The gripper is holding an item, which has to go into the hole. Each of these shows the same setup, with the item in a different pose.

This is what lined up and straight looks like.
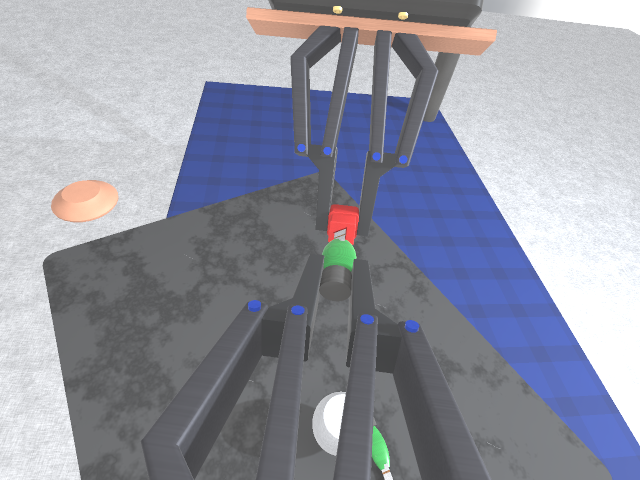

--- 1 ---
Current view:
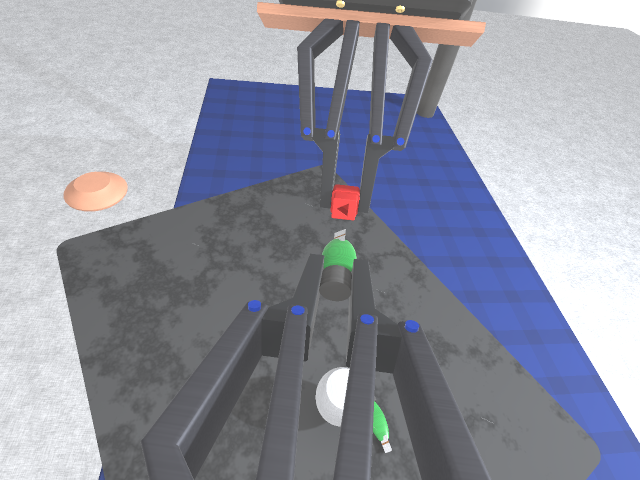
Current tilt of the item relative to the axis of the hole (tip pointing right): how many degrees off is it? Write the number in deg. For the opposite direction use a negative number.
0.0
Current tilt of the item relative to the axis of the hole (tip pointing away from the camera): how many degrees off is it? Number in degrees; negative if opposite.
0.0
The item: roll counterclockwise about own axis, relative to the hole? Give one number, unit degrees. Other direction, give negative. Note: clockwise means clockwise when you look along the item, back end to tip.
0.0
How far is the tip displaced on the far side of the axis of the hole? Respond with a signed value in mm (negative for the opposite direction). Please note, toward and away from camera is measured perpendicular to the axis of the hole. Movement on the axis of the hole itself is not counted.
5.7
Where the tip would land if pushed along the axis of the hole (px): [343, 218]

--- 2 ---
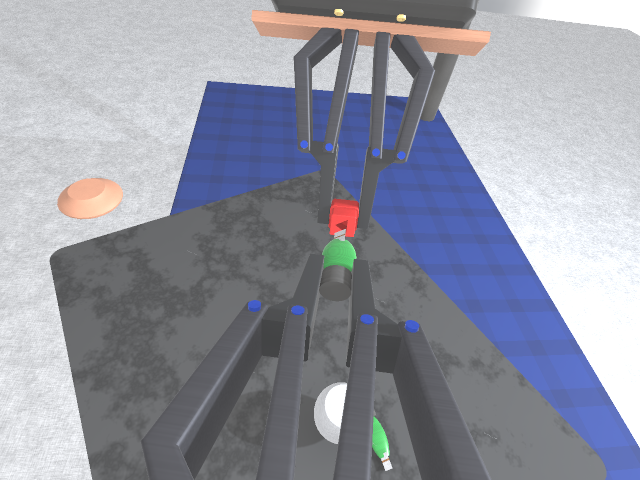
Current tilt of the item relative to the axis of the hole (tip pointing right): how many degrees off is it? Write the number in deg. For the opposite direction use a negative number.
0.0
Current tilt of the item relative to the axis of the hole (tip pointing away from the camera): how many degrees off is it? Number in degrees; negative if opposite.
0.0
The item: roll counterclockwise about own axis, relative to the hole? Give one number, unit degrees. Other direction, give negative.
0.0
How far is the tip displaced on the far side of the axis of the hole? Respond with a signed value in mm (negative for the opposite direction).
0.1
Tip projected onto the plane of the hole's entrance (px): [342, 226]

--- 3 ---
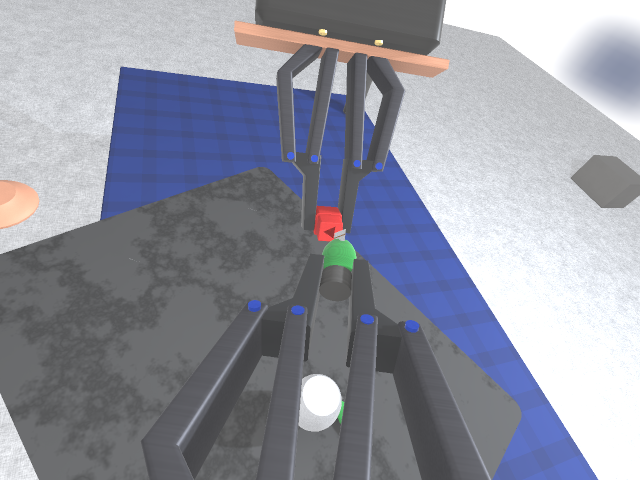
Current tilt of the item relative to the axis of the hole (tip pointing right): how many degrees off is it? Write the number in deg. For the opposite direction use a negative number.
12.2
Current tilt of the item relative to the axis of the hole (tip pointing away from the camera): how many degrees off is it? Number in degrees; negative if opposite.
6.6
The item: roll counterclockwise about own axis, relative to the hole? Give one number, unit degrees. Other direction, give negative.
3.4
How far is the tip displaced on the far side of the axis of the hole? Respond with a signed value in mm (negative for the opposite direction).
-9.2
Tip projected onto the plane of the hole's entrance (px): [334, 217]

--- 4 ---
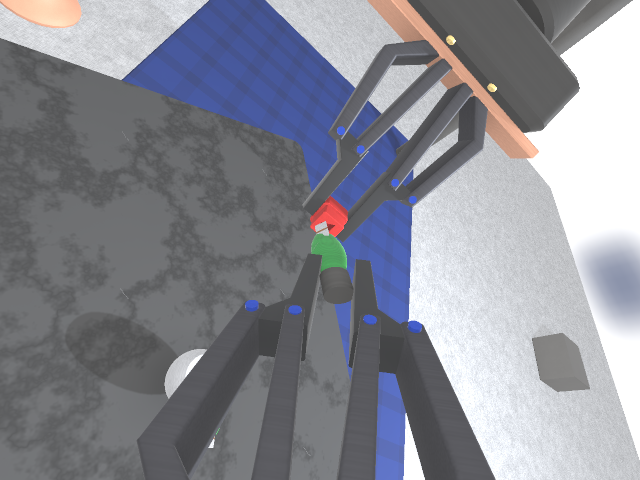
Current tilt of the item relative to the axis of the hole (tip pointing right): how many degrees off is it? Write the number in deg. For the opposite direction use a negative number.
-14.5
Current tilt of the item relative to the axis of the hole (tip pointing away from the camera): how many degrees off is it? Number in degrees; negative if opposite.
-4.4
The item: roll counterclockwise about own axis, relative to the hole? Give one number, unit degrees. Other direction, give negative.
36.6
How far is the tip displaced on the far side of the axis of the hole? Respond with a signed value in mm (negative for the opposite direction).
-0.8
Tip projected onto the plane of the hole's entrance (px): [321, 225]

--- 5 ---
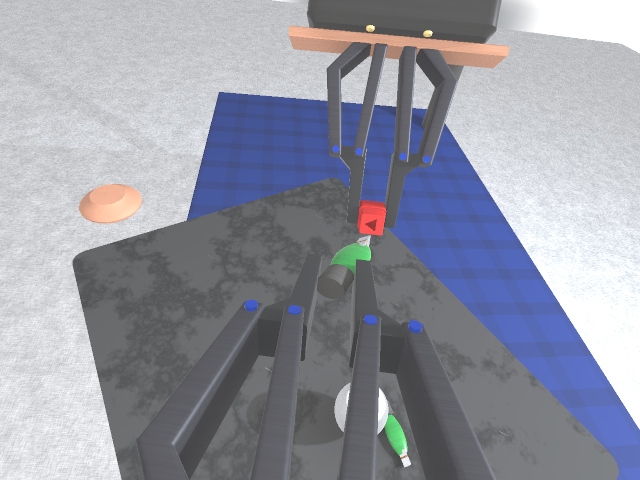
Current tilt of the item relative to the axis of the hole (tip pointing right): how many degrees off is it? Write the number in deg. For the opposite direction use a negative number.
16.6
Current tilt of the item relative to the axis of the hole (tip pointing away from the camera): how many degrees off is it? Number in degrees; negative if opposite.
3.6
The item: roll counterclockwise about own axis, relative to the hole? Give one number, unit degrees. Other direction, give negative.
0.0
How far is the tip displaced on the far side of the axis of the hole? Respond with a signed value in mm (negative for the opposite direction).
-2.3
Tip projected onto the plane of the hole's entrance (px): [365, 222]

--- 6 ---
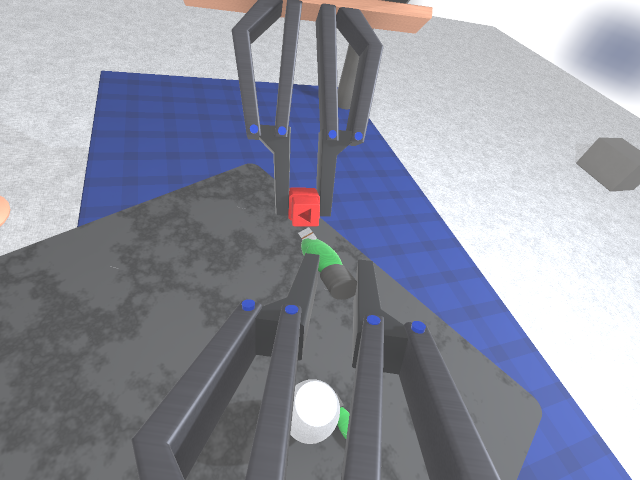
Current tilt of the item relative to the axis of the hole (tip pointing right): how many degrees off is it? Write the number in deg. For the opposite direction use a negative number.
-11.0
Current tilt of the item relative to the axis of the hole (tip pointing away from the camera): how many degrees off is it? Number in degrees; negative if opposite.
-3.1
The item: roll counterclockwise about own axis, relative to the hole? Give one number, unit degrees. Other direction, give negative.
-3.2
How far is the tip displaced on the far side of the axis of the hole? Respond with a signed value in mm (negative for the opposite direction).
9.4
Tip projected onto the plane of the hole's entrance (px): [304, 231]

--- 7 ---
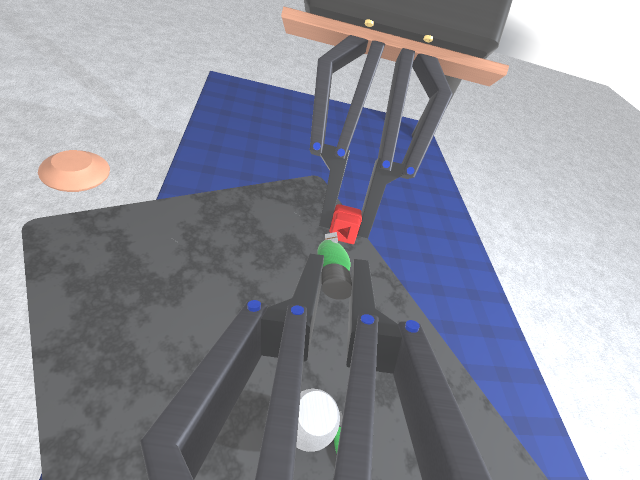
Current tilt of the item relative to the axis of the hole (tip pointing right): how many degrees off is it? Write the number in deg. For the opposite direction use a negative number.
-6.4
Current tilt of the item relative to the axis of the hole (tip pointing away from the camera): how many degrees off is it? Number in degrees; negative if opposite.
1.4
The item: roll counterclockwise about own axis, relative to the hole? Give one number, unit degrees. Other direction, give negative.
-5.5
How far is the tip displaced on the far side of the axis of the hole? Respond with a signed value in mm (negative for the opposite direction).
-0.6
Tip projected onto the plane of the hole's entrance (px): [332, 229]
